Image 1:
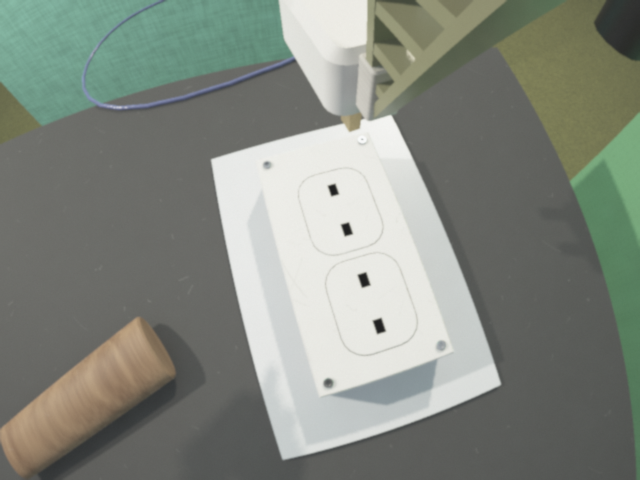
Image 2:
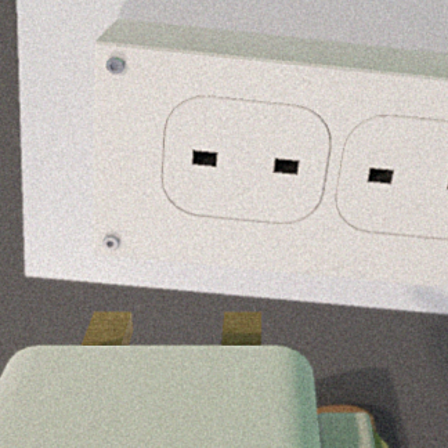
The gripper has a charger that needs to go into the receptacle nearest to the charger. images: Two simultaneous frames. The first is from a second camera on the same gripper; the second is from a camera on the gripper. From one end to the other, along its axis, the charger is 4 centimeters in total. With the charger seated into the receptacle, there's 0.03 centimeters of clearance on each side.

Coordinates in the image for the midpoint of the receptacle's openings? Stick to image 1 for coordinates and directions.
(340, 209)
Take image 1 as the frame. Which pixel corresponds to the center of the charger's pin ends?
(336, 101)
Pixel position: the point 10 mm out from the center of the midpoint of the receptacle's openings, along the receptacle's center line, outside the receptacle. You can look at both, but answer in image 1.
(340, 199)
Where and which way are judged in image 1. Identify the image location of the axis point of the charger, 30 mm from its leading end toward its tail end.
(337, 31)
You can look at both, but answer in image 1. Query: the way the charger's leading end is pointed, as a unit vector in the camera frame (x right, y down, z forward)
[0.02, 0.35, 0.94]
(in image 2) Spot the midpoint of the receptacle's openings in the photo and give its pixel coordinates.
(245, 162)
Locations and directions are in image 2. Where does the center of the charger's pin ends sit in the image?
(178, 319)
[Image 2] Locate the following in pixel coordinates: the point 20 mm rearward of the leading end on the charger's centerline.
(160, 411)
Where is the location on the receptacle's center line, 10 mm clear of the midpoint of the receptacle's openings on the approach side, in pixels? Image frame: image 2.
(244, 179)
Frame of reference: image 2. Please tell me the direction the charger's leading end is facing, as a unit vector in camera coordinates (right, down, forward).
[0.00, -0.36, 0.93]
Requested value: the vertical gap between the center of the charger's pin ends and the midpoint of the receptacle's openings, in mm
66.1 mm
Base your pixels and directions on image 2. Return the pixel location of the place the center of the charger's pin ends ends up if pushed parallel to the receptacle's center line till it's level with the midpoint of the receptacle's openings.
(210, 157)
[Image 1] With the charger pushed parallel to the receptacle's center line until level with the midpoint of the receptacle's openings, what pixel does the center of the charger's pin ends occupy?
(335, 192)
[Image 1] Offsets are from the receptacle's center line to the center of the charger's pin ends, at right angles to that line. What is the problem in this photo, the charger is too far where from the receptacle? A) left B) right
A
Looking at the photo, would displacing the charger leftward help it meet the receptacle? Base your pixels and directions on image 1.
No
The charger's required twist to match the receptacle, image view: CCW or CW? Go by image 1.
CW
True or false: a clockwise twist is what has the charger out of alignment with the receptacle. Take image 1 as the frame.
False
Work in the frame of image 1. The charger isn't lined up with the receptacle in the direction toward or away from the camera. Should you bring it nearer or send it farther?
Nearer
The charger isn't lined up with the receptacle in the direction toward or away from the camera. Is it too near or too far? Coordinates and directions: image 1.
Too far
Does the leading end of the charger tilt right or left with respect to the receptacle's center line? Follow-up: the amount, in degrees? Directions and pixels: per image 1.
0.0°
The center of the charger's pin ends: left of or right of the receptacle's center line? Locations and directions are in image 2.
Left
